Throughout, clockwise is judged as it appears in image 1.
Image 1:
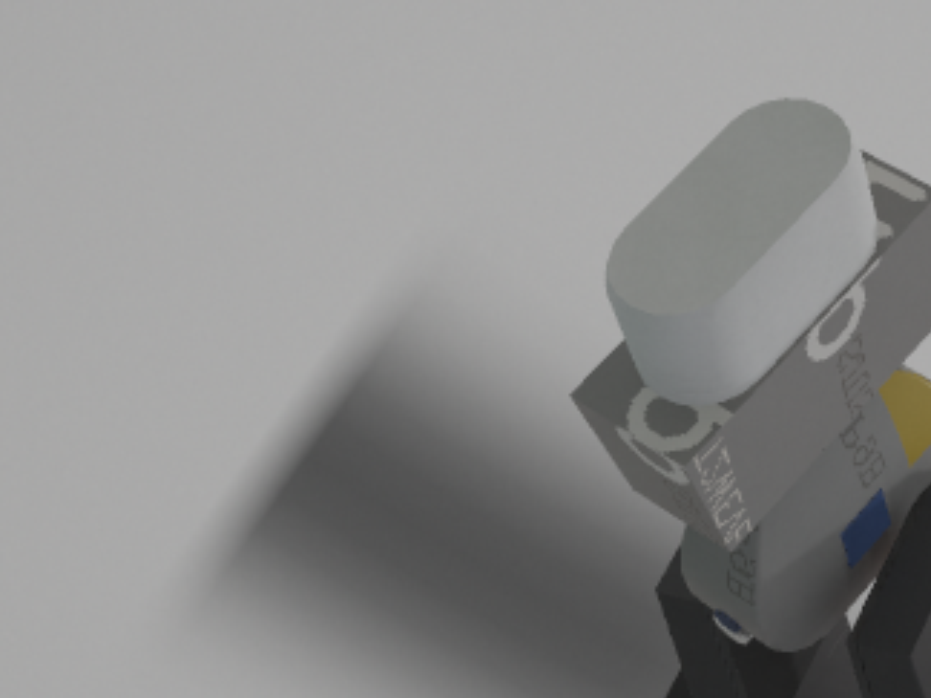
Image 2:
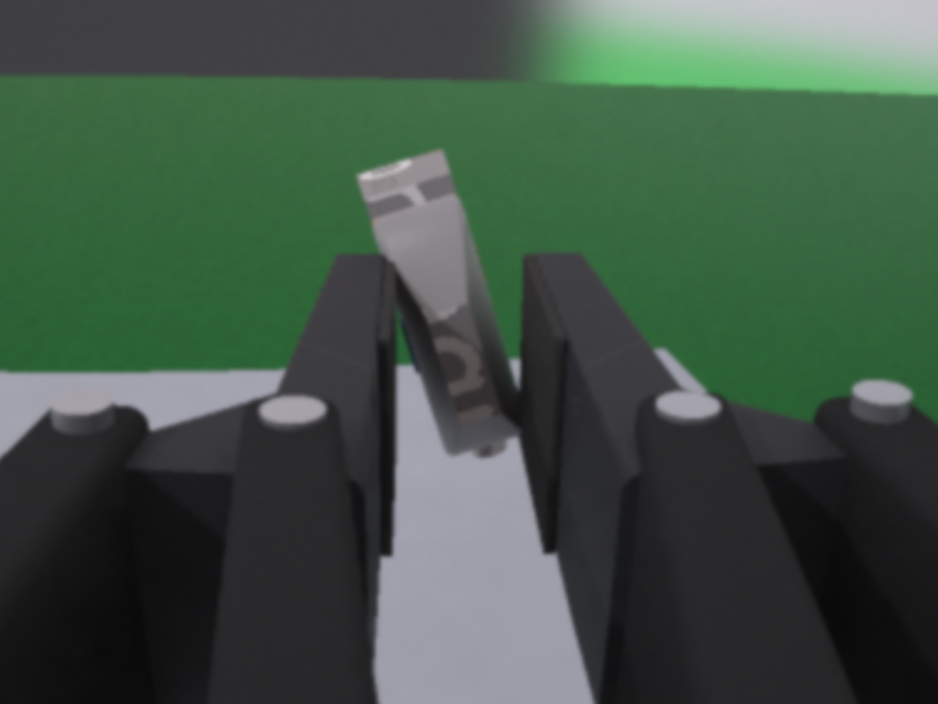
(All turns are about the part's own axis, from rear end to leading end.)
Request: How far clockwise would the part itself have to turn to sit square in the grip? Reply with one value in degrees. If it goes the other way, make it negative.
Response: -17
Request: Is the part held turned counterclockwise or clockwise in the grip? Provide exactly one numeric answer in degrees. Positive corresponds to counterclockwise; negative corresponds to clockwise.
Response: -17
